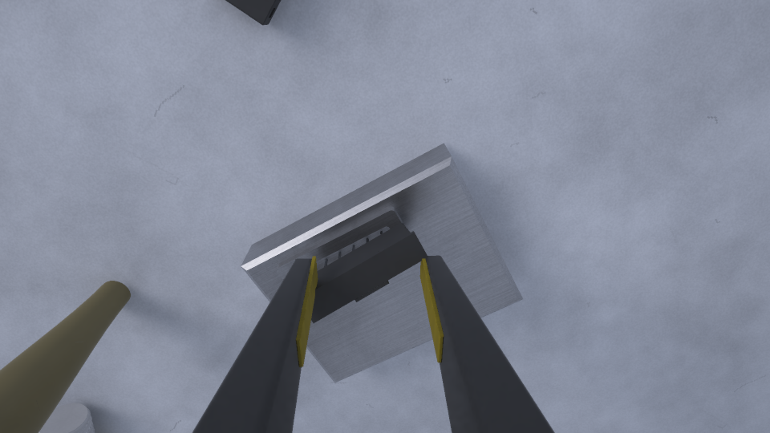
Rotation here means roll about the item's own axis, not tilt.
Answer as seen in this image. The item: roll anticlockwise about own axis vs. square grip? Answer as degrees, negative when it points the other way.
29
